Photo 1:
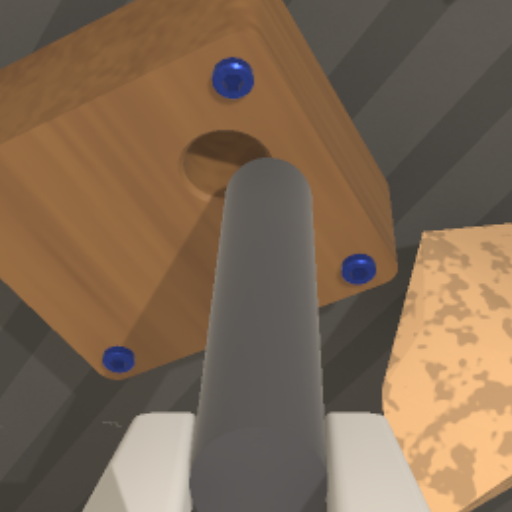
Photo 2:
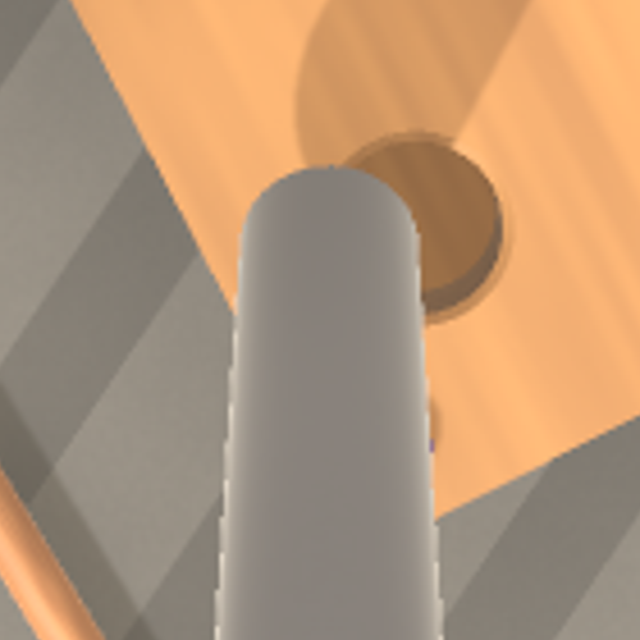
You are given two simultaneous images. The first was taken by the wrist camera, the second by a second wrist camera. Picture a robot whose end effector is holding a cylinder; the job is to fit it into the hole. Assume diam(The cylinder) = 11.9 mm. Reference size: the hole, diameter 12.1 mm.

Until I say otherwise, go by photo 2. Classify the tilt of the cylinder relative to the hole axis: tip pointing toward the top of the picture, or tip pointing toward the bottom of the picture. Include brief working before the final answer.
Tip at (328, 246)
30 mm back along its center line: (328, 480)
If it were straight, that would be at (316, 290)
The difference has a component of 195.0 px toward the bottom of the picture
At about 17.46 px/mm, that's 195.0 / 17.46 = 11.2 mm
Its tail end leans asin(11.2 / 30) = 22° that way, so its tip points toward the top of the picture
Final answer: up

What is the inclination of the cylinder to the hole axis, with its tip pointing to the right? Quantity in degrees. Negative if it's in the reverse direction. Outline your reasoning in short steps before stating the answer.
Tip at (328, 246)
30 mm back along its center line: (328, 480)
If it were straight, that would be at (316, 290)
The difference has a component of 11.5 px to the right
At about 17.51 px/mm, that's 11.5 / 17.51 = 0.7 mm
Its tail end leans asin(0.7 / 30) = 1° that way, so its tip points to the left
Final answer: -1
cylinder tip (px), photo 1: (268, 200)
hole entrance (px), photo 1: (226, 168)
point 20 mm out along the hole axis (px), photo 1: (225, 270)
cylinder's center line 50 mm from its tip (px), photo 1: (262, 376)
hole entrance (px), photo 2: (416, 228)
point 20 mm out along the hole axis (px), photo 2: (418, 253)
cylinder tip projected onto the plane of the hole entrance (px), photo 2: (331, 237)
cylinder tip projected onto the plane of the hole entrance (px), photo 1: (267, 164)

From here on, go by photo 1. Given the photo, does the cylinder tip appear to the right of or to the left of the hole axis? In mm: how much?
right, 5.9 mm

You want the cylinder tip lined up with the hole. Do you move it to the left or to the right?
left
